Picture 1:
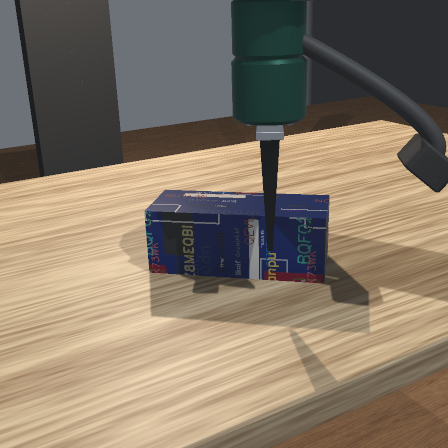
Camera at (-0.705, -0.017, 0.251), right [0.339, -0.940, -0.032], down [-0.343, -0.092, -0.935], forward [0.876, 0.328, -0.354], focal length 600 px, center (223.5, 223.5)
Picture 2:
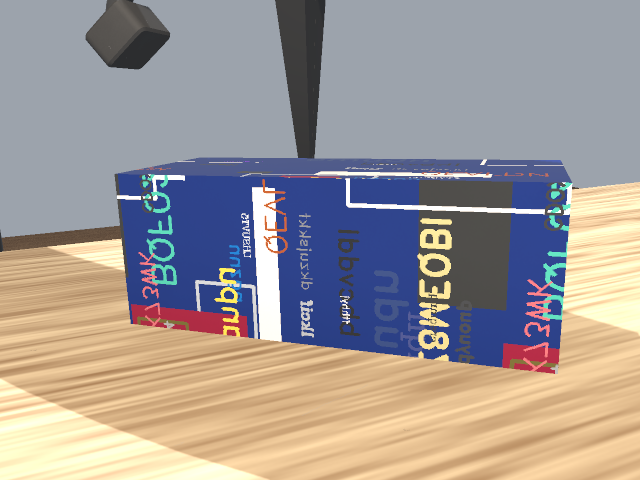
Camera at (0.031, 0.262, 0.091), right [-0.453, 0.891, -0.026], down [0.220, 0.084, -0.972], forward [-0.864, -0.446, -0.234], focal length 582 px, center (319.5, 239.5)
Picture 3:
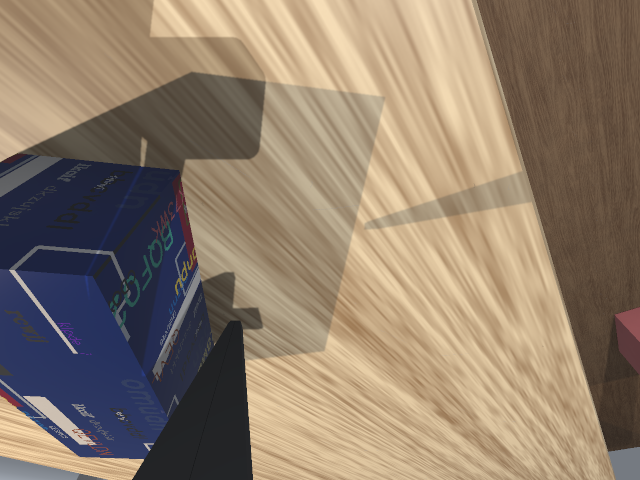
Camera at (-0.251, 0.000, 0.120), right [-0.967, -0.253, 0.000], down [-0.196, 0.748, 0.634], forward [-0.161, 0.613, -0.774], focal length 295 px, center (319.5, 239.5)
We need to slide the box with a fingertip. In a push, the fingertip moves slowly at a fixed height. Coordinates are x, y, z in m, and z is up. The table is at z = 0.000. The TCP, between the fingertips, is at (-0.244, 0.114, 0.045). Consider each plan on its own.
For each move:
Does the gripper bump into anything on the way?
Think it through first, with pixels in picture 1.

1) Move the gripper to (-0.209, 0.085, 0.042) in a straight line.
Path of the gripper's tip: (270, 249) to (311, 241)
Height above the table: 0.045 m to 0.042 m
After 0.035 m, a finger hits the box at (305, 217).
Answer: Yes

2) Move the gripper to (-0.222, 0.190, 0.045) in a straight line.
Path of the gripper's tip: (270, 249) to (197, 232)
Height above the table: 0.045 m to 0.045 m
After 0.060 m, a finger hits the box at (217, 213).
Answer: Yes

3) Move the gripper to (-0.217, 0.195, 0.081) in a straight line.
Path of the gripper's tip: (270, 249) to (192, 194)
Height above the table: 0.045 m to 0.081 m
Nothing is in the way.
Answer: No

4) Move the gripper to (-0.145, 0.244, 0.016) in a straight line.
Path of the gripper's tip: (270, 249) to (180, 227)
Height above the table: 0.045 m to 0.016 m
After 0.033 m, a finger hits the box at (252, 215).
Answer: Yes
